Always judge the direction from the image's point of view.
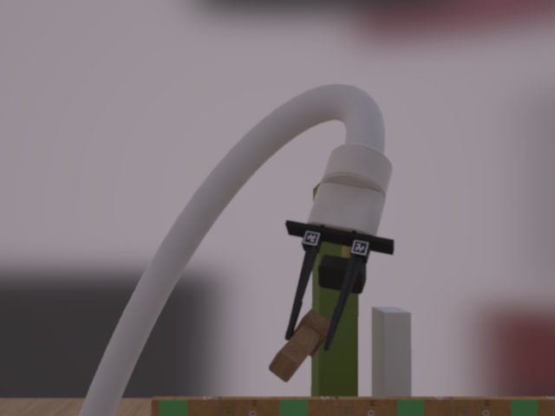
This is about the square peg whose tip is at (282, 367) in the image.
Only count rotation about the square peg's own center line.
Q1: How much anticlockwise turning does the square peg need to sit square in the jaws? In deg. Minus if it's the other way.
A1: 23

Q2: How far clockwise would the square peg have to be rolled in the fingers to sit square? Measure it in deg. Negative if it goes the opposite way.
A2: -23
